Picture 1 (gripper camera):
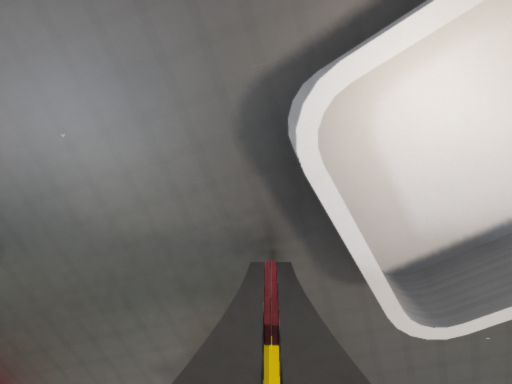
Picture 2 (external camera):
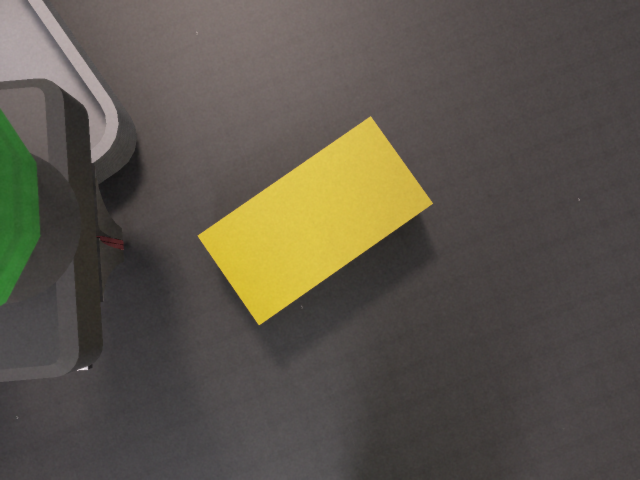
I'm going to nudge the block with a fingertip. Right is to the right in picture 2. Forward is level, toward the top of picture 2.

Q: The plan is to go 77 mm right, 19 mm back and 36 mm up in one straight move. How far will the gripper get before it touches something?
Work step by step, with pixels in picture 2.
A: Path of the gripper's tip: (114, 245) to (253, 283)
Height above the table: 9 mm to 45 mm
After 55 mm, a finger hits the block at (204, 245).
Answer: About 55 mm
